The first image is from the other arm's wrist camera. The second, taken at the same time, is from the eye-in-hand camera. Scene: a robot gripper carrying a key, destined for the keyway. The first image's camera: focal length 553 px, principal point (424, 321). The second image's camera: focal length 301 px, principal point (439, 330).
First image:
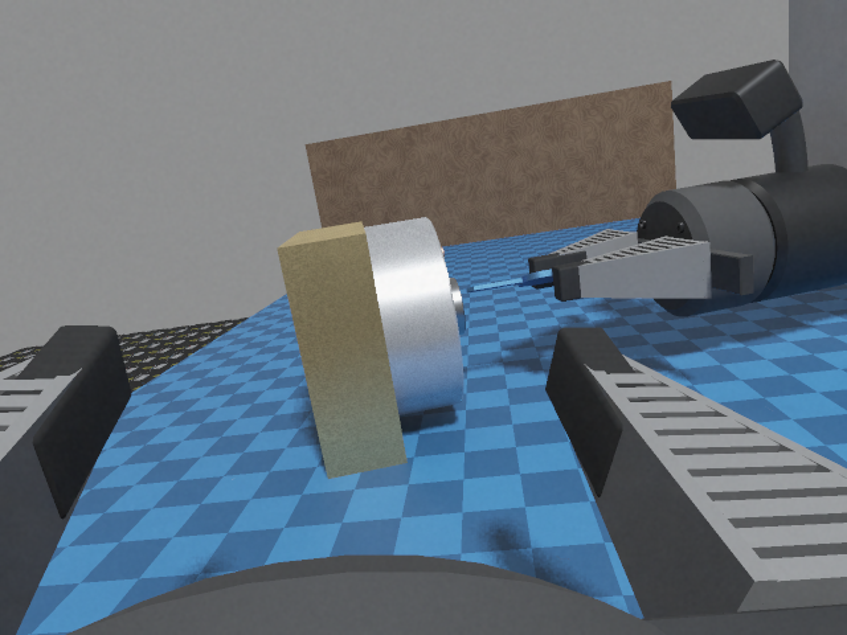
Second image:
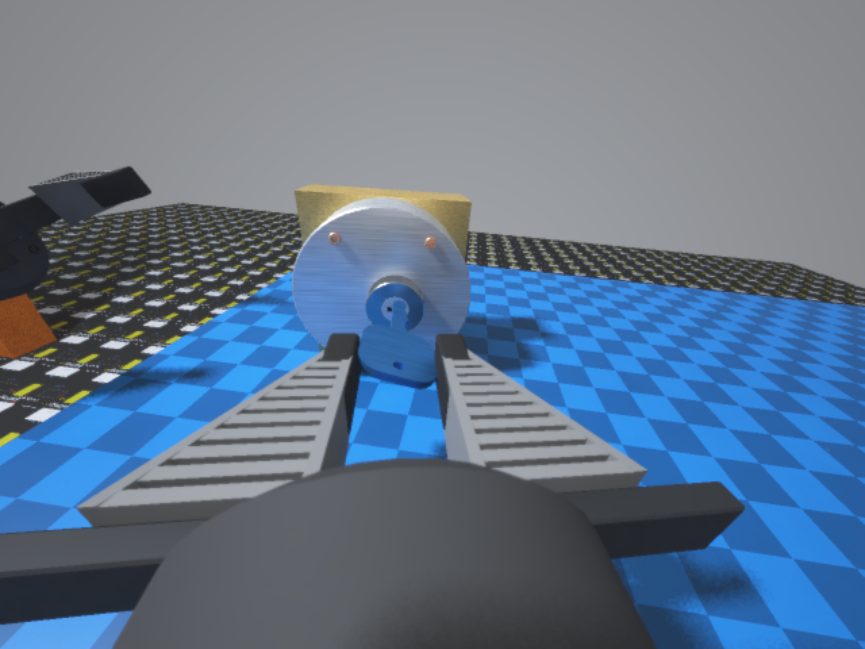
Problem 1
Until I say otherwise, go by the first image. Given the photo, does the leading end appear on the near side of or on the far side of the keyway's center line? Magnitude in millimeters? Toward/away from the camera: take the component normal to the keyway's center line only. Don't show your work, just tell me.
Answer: 1.3 mm to the far side
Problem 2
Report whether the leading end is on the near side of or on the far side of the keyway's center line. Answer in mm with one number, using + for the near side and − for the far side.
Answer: -1.3
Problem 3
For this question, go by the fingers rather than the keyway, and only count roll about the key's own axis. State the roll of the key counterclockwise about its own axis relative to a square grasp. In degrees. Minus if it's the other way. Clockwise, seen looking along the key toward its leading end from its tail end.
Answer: -19
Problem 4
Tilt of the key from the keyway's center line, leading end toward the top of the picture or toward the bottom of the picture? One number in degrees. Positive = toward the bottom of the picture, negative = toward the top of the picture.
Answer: -1
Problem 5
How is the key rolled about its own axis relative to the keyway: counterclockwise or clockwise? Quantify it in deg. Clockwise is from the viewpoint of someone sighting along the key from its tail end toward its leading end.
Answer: 19° clockwise
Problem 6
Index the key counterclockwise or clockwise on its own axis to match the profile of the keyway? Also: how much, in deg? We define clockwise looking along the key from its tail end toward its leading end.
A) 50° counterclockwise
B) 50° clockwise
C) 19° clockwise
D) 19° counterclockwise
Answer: D
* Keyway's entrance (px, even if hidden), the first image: (458, 305)
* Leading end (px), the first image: (466, 290)
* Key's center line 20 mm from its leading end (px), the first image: (506, 283)
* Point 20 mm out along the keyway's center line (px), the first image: (498, 298)
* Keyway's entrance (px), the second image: (395, 309)
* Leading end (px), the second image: (400, 302)
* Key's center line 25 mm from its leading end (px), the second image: (399, 330)
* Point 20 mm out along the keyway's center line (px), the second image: (394, 330)
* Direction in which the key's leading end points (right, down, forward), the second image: [-0.09, -0.51, 0.85]
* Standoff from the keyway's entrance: 5.4 mm
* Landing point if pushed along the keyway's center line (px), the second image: (401, 297)
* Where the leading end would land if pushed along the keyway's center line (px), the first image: (456, 292)
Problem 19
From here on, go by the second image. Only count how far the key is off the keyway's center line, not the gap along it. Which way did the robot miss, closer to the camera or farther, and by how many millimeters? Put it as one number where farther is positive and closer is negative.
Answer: -6.3 mm
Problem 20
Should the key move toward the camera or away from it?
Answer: away
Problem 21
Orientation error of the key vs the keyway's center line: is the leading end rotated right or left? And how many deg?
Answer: 1° right
